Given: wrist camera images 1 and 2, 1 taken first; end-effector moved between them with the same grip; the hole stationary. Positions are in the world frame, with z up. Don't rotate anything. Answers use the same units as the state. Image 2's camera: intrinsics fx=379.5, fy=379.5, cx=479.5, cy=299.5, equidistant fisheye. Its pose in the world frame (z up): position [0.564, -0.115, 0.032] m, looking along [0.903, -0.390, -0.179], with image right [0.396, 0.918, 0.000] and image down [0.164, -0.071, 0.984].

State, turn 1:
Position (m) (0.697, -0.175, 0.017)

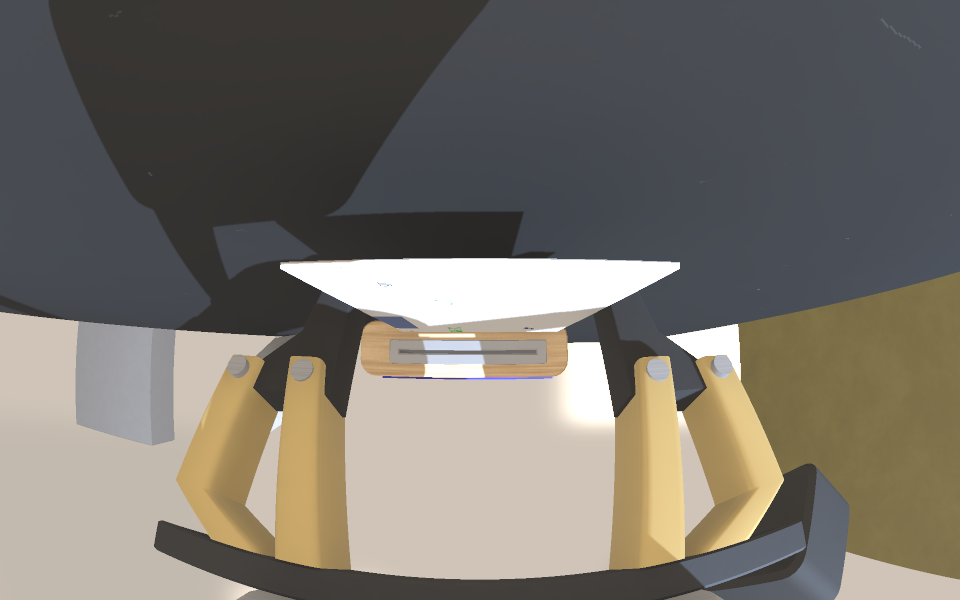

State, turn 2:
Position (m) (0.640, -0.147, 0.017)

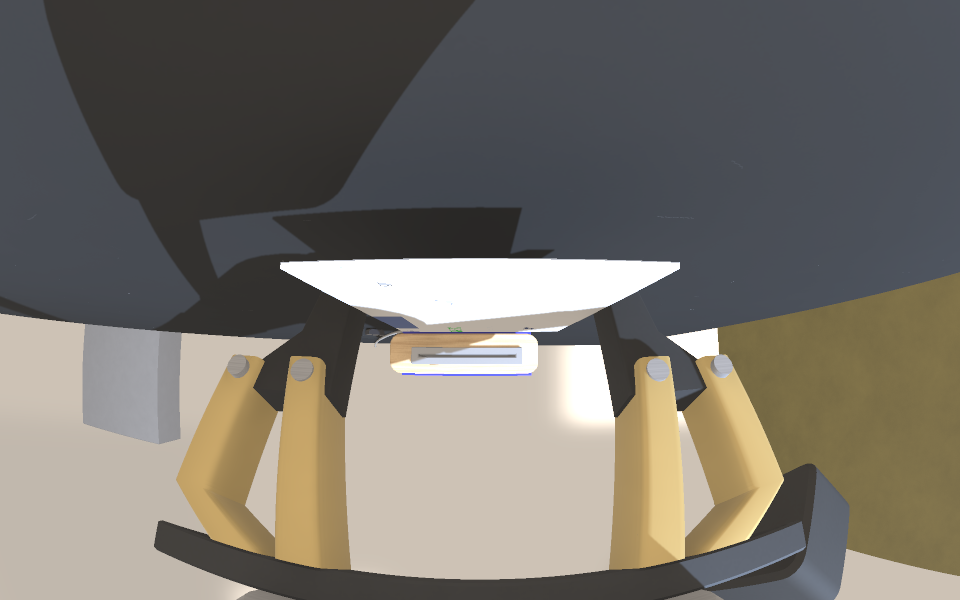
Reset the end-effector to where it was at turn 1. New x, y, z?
(0.697, -0.175, 0.017)
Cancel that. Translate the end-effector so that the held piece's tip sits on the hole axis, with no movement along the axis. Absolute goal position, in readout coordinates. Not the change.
(0.637, -0.154, 0.023)
